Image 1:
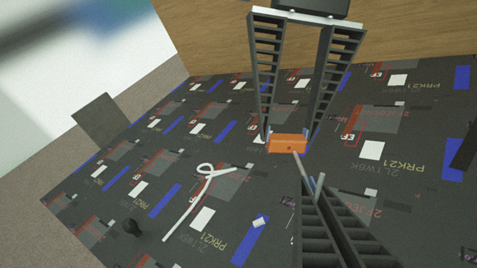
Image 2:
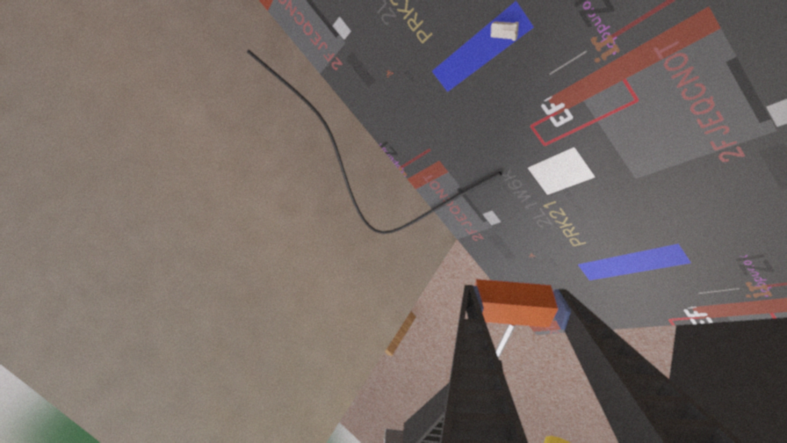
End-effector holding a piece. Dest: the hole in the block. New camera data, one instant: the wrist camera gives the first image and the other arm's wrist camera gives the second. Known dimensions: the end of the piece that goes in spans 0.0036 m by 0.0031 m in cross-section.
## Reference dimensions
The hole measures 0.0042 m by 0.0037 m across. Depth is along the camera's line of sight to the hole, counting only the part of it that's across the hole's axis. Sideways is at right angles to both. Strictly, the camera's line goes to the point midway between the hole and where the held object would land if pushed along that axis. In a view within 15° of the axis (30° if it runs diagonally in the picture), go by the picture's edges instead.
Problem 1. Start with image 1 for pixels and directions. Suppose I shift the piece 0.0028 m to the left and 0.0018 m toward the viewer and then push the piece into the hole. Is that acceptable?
No. Tilt the piece's tail end 3 degrees to the right, pivoting on its leading end. Then make that move, and push it straight in.
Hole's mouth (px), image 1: (288, 148)
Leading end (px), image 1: (294, 151)
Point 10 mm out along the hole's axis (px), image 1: (291, 153)
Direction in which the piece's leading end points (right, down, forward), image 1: [-0.02, -0.46, 0.89]
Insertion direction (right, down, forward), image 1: [-0.08, -0.45, 0.89]
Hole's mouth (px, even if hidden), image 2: (509, 314)
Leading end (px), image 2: (512, 323)
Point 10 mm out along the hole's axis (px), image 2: (504, 326)
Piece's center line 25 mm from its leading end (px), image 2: (499, 350)
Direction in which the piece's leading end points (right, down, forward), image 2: [0.11, -0.75, -0.65]
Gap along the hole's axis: 0.0069 m
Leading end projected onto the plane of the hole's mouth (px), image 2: (516, 314)
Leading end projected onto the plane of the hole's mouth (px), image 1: (292, 148)
